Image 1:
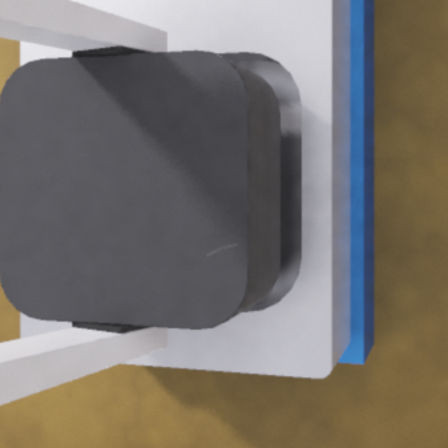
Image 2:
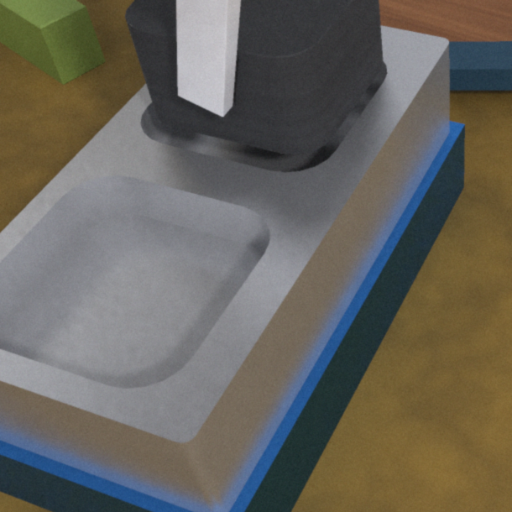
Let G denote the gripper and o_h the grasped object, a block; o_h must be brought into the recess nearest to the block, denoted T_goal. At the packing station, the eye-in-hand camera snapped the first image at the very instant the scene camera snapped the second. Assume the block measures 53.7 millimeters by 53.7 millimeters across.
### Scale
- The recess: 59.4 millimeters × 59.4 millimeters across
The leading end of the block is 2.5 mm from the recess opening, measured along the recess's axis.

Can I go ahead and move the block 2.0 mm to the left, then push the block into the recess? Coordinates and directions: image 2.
Yes. It's already straight, so go ahead.
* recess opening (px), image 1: x=175, y=182
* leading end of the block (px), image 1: x=166, y=188
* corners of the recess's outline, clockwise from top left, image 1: x=61, y=61, x=301, y=48, x=301, y=315, x=61, y=302
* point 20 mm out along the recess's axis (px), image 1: x=145, y=182
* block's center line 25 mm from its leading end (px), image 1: x=125, y=189
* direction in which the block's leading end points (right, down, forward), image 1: [0.32, 0.00, 0.95]
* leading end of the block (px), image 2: x=272, y=84
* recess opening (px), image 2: x=266, y=93
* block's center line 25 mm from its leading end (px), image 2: x=257, y=4
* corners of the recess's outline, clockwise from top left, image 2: x=228, y=21, x=400, y=57, x=314, y=181, x=122, y=133
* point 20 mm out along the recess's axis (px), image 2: x=254, y=32
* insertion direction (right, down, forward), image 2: [0.03, 0.64, 0.77]
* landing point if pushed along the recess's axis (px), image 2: x=273, y=91
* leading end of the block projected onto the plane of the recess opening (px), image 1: x=169, y=188

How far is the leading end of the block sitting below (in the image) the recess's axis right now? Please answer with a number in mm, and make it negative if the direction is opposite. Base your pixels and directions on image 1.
1.4

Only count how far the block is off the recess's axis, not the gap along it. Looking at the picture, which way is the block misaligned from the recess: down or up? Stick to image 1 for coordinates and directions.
Down
